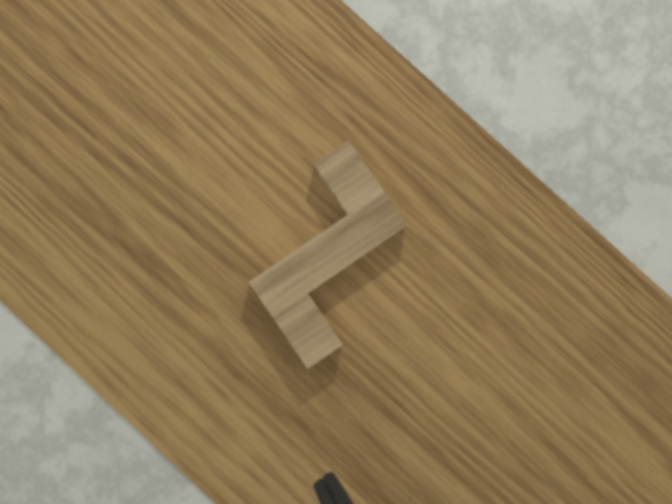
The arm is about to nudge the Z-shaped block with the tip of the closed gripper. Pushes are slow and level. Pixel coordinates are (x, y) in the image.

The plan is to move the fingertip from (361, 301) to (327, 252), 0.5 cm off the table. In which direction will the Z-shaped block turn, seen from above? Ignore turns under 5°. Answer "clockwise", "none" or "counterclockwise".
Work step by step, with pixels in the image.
In the image, it goes mostly up.
The center of mass is at (327, 254).
The push's line passes through the center of mass.
Pushing up, through the center of mass, slides it with almost no turn.
Answer: none
